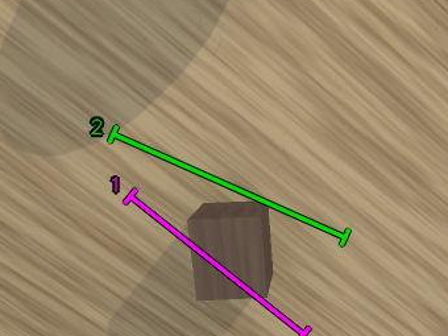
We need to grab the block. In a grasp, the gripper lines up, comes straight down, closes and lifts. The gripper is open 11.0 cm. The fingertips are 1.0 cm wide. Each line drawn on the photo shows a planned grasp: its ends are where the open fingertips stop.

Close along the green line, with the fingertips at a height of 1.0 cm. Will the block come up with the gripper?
No.
